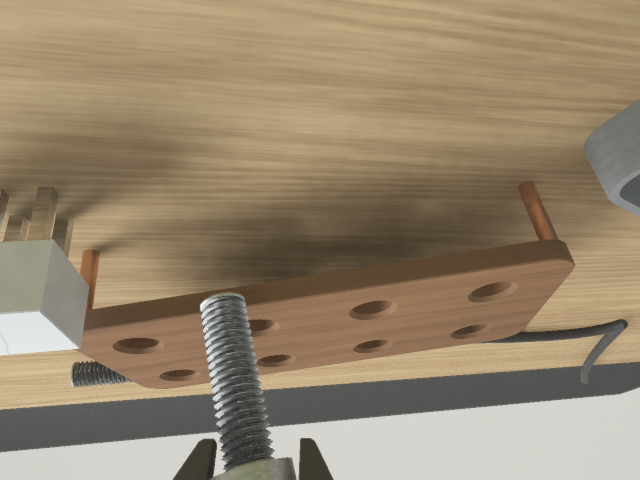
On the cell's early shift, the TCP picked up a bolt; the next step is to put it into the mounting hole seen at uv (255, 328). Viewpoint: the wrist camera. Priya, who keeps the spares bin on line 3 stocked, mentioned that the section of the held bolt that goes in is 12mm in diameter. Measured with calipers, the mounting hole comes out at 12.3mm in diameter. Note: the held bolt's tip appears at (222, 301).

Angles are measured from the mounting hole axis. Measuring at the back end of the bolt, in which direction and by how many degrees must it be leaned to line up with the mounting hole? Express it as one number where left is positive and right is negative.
+8°
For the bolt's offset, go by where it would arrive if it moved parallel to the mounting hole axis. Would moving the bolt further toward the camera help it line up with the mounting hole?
No
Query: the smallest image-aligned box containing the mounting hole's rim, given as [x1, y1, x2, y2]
[235, 321, 275, 335]
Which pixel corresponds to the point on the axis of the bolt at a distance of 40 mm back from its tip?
(250, 465)
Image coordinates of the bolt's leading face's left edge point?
(200, 305)
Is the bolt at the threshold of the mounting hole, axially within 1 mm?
Yes
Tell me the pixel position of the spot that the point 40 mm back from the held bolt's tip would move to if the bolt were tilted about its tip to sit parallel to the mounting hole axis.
(225, 470)
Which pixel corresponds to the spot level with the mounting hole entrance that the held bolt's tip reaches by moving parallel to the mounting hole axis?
(222, 298)
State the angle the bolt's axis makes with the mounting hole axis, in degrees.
8°
